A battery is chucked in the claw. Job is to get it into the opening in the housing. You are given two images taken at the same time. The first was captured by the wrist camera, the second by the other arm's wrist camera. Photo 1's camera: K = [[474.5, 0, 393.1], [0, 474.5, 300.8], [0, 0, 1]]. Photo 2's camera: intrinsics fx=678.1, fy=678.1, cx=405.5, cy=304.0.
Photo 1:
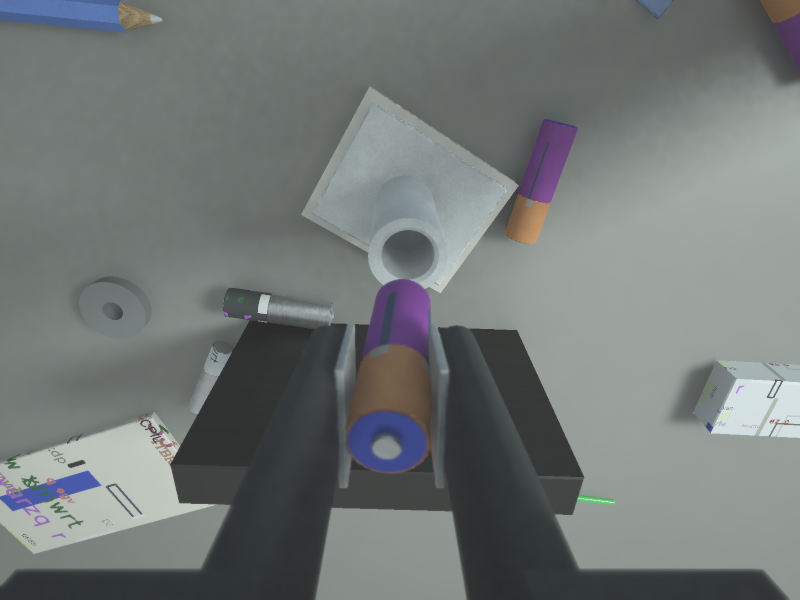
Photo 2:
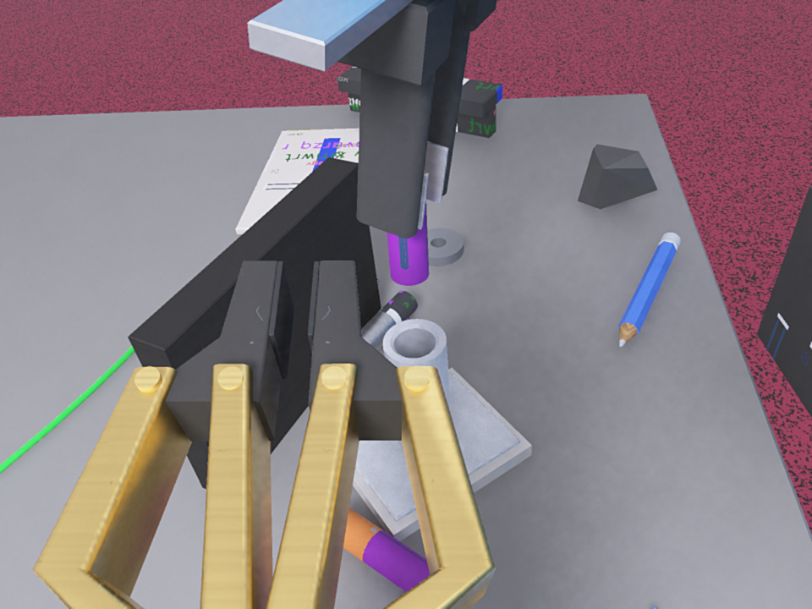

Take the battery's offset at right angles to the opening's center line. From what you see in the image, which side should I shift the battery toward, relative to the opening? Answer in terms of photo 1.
The right
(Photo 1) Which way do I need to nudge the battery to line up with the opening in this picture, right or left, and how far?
Right, 2.2 mm
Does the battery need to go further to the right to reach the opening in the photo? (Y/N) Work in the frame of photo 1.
Y
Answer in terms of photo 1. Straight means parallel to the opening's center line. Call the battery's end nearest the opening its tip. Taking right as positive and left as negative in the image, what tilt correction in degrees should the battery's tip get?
-4°
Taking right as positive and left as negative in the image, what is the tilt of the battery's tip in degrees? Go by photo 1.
4°
